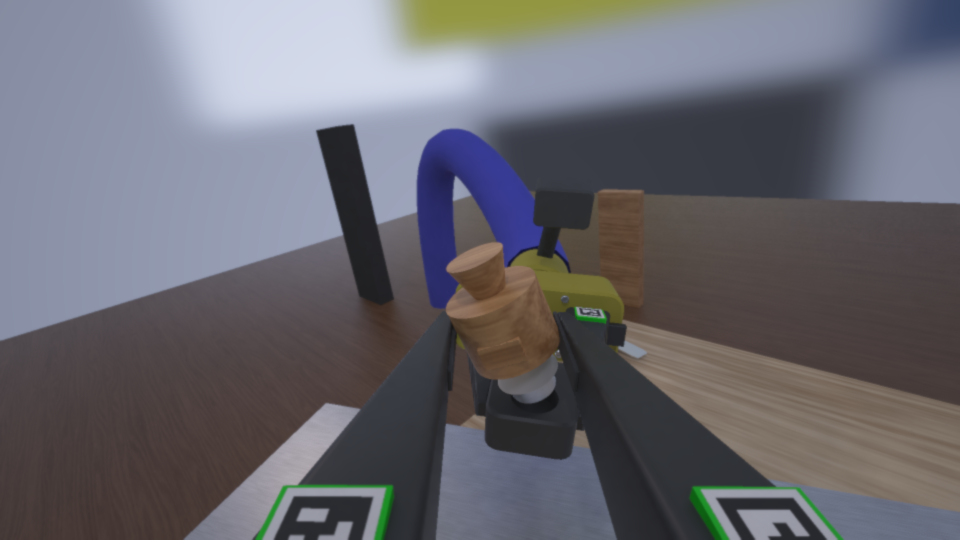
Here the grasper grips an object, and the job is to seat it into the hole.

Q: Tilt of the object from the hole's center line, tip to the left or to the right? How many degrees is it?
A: 25° right
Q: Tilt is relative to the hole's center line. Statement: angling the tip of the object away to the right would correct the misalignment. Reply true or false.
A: false
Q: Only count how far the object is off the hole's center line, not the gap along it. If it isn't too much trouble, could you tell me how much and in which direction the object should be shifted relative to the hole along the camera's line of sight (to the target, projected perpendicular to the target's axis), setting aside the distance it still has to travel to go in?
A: 1.7 mm away from the camera
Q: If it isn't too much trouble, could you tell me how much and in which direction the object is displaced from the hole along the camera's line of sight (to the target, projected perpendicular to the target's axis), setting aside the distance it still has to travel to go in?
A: 1.7 mm toward the camera
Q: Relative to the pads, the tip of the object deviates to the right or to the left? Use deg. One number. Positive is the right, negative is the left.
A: 24
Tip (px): (534, 387)
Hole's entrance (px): (534, 396)
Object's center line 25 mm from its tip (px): (508, 331)
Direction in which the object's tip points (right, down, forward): [0.40, 0.86, 0.32]
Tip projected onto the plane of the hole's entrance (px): (533, 399)
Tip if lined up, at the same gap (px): (535, 384)
